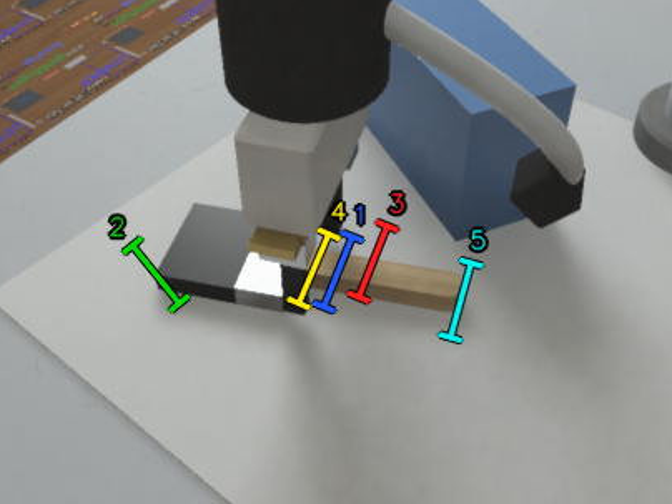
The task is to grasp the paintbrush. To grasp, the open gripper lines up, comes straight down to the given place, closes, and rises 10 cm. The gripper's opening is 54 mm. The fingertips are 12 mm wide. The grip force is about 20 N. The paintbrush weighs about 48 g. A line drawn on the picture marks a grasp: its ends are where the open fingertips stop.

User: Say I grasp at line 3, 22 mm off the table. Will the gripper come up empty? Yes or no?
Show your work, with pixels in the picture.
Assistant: Open fingertips: [358, 297] and [387, 226]
Way in: clear.
Between the pads: nothing. They close 10 mm short of it.
Answer: Yes
